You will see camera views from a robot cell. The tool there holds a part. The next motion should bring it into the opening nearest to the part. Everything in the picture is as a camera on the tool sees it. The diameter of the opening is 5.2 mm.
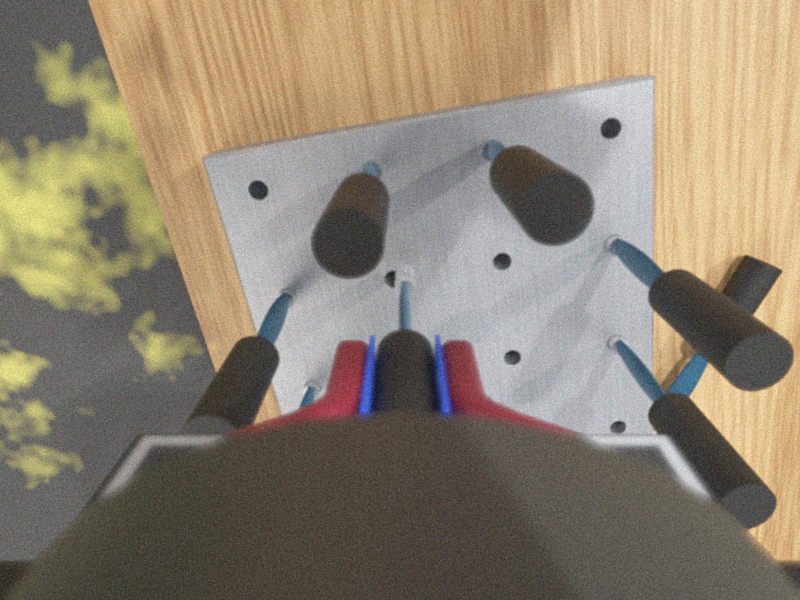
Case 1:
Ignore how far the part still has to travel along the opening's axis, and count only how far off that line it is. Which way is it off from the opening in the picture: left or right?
Right
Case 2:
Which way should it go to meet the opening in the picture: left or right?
Left
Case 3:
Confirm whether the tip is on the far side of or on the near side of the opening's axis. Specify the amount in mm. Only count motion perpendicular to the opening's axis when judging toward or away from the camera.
4.5 mm to the near side
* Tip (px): [404, 273]
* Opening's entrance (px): [393, 279]
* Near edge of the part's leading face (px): [405, 264]
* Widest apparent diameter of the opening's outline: 18 px
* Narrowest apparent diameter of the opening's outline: 17 px
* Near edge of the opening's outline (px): [393, 270]
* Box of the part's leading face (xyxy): [395, 264, 414, 282]
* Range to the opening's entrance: 15.2 cm
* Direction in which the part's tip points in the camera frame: [0.00, -0.39, 0.92]
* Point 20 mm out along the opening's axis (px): [391, 307]
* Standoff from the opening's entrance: 7.3 mm
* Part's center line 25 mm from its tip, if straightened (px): [404, 311]
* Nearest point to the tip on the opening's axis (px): [392, 288]
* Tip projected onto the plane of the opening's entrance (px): [404, 264]
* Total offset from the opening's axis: 5.5 mm
